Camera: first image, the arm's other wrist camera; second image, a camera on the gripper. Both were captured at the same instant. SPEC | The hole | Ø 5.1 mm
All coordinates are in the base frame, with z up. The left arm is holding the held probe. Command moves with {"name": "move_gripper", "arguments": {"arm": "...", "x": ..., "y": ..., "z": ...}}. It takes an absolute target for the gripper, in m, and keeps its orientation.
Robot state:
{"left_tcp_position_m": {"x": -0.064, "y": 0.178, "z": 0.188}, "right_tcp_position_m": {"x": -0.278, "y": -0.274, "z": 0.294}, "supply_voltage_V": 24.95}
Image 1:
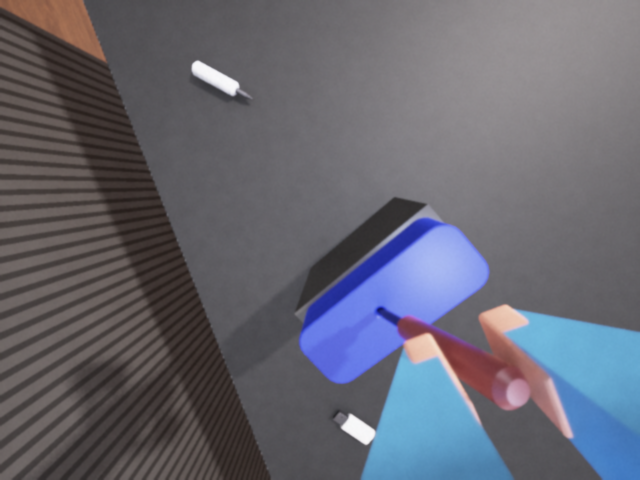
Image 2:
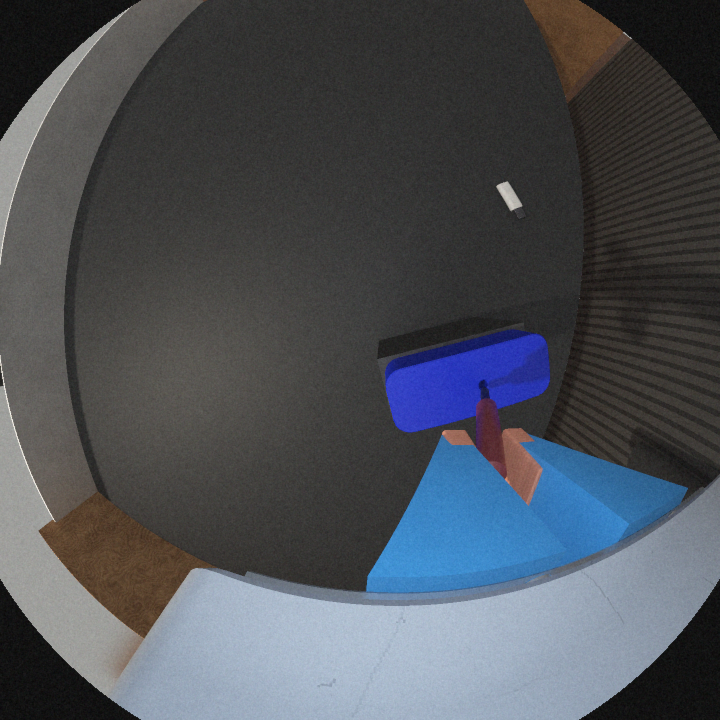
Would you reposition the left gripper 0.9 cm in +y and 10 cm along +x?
{"name": "move_gripper", "arguments": {"arm": "left", "x": 0.036, "y": 0.187, "z": 0.188}}

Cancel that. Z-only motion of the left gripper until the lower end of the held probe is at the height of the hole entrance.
{"name": "move_gripper", "arguments": {"arm": "left", "x": -0.064, "y": 0.178, "z": 0.188}}
